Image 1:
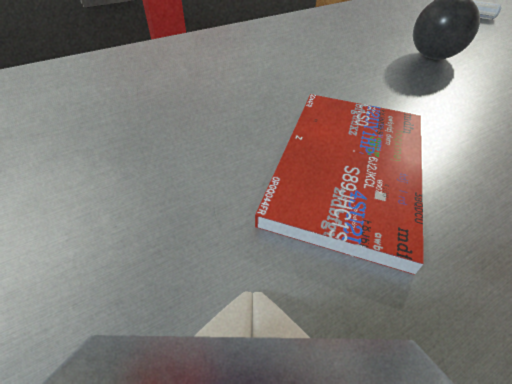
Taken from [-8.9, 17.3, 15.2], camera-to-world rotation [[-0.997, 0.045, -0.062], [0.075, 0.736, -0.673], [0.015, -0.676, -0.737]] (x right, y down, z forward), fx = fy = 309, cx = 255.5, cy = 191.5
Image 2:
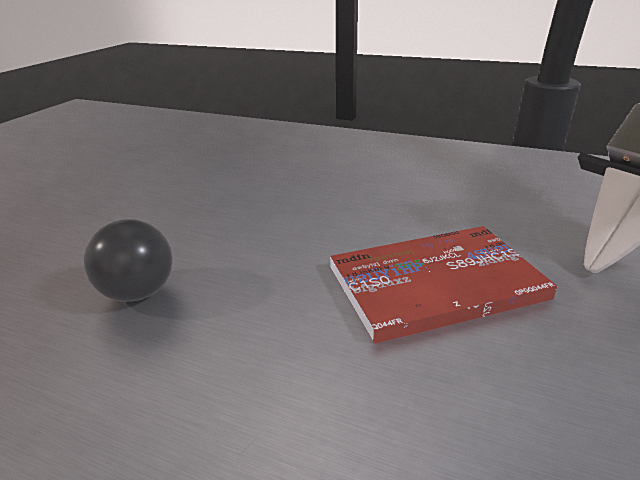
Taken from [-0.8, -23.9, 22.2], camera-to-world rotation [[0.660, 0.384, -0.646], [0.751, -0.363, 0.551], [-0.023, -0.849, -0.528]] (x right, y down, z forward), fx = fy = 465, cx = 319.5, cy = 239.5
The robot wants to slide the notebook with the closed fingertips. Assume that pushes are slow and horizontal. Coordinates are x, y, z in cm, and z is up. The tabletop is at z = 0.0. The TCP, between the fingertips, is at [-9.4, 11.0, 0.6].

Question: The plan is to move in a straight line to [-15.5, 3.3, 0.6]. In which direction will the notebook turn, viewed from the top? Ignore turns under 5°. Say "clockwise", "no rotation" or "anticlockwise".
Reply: no rotation
